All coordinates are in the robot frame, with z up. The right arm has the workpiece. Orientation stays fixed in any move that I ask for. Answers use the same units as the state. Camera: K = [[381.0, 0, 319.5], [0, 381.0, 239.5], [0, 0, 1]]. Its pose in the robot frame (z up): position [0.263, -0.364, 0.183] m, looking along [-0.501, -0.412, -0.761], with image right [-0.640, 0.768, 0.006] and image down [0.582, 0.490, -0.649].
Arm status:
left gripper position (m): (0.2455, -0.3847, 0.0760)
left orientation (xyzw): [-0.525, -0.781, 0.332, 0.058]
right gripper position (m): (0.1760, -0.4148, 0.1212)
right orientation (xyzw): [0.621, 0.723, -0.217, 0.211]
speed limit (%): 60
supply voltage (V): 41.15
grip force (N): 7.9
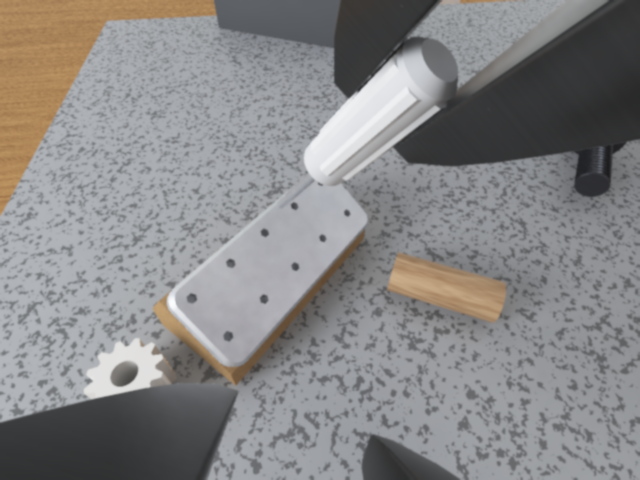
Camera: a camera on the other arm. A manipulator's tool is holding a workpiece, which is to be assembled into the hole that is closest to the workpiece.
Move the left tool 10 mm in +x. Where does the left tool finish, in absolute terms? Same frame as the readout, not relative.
(0.2555, -0.3847, 0.0760)

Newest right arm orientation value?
[0.621, 0.723, -0.217, 0.211]
